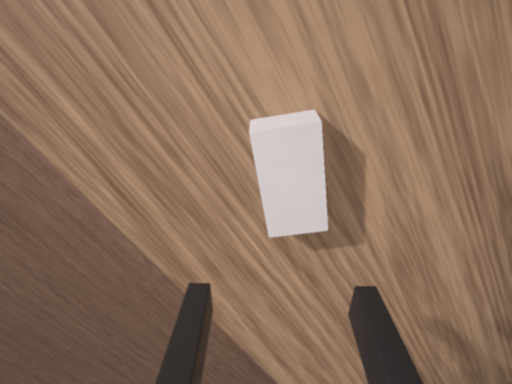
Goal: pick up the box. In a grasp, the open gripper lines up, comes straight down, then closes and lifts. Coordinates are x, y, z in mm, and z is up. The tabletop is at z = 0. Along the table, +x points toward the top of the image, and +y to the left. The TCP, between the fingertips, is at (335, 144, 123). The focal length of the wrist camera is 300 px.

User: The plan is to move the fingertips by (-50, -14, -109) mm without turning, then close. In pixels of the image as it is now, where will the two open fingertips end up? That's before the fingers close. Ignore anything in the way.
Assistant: (252, 231) and (324, 232)

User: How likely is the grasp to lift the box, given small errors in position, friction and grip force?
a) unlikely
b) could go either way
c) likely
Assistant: a

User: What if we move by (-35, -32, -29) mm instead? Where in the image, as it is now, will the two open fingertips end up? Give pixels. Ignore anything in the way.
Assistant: (280, 299) and (384, 301)

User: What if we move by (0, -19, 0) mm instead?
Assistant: (256, 298) and (396, 301)

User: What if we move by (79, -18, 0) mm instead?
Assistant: (252, 109) and (458, 112)

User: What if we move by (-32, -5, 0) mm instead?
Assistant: (227, 344) and (350, 346)
